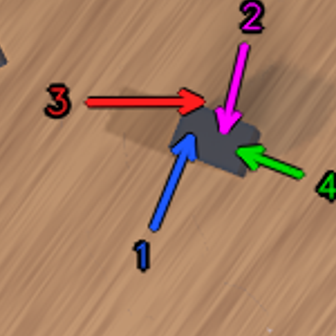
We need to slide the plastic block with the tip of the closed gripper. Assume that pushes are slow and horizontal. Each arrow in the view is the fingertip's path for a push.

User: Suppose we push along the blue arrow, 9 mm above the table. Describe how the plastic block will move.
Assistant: It slides, and turns clockwise by about 40° (seen from above).
